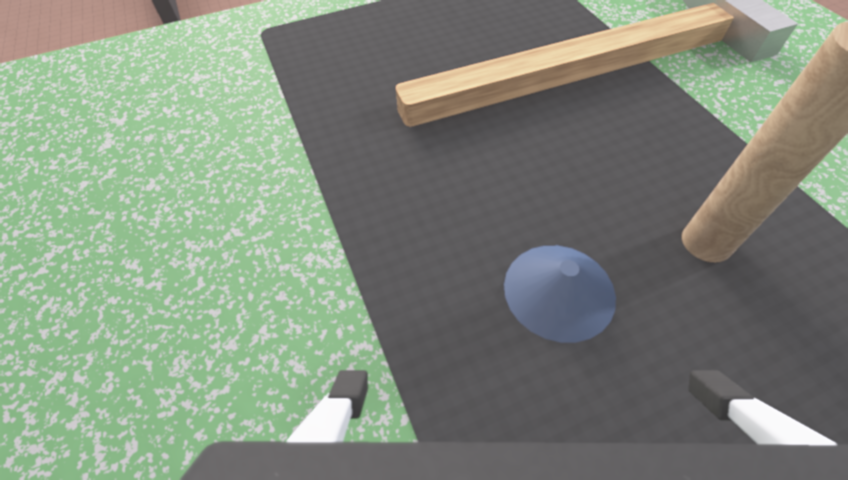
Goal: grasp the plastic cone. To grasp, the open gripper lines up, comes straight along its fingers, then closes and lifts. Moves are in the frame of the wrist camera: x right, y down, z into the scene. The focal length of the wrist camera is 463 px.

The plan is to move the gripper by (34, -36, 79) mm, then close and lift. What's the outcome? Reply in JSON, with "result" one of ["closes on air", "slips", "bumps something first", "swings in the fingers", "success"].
{"result": "slips"}
